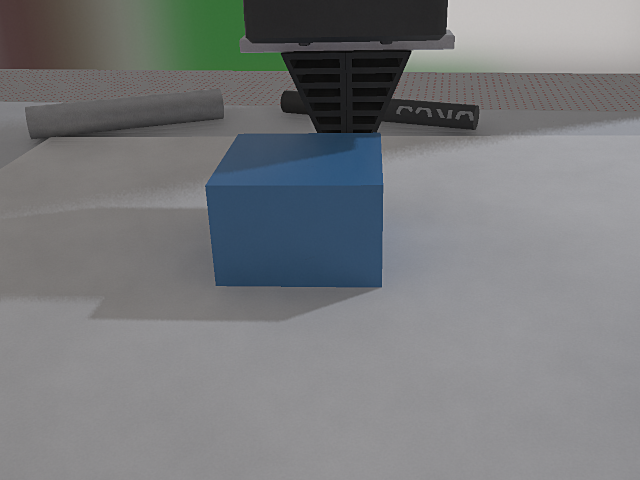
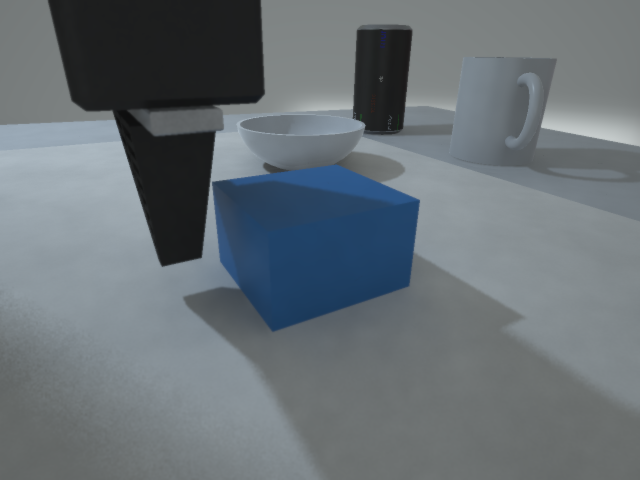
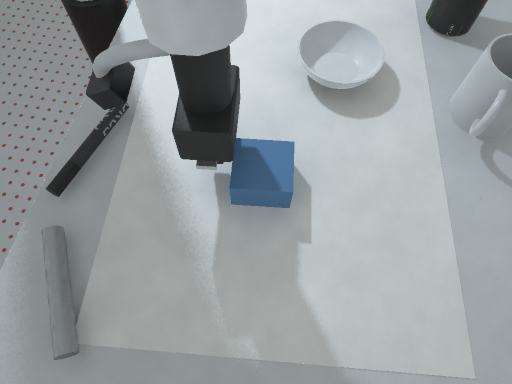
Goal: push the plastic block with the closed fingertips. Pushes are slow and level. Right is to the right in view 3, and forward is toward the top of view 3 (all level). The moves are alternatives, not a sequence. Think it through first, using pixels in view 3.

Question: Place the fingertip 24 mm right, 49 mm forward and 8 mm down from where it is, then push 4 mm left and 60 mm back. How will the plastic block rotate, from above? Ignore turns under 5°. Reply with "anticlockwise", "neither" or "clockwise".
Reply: Center of mass: [262, 173]
Path: [238, 130] to [234, 172]
Looking along the push, its line passes 33 mm right of the center of mass.
Pushing on the right turns it counterclockwise.
Answer: anticlockwise

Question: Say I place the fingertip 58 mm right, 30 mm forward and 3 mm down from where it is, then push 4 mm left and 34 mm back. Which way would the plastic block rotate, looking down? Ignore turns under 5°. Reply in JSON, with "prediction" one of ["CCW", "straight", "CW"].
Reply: Center of mass: [262, 173]
Path: [266, 140] to [263, 165]
The line of the push goes through the center of mass.
That leaves almost no lever to turn it.
Answer: {"prediction": "straight"}

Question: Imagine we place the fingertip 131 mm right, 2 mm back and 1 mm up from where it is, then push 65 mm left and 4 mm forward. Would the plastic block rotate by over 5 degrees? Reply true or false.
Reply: Center of mass: [262, 173]
Path: [330, 163] to [274, 159]
Looking along the push, its line passes 22 mm right of the center of mass.
Pushing on the right turns it counterclockwise.
Answer: true

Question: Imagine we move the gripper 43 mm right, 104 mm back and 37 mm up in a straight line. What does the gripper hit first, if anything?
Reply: Path of the gripper's tip: [216, 160] to [254, 234]
Height above the table: 14 mm to 51 mm
After 27 mm, a finger hits the plastic block at [231, 168].
Answer: The plastic block

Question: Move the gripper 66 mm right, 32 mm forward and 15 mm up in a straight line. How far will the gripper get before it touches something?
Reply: Path of the gripper's tip: [216, 160] to [273, 130]
Height above the table: 14 mm to 29 mm
After 13 mm, a finger hits the plastic block at [234, 146].
Answer: About 13 mm

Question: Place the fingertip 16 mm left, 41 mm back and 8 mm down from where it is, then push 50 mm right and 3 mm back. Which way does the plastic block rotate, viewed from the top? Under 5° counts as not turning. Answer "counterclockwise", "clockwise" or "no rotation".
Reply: Center of mass: [262, 173]
Path: [200, 196] to [245, 198]
Looking along the push, its line passes 26 mm right of the center of mass.
Pushing on the right turns it counterclockwise.
Answer: counterclockwise
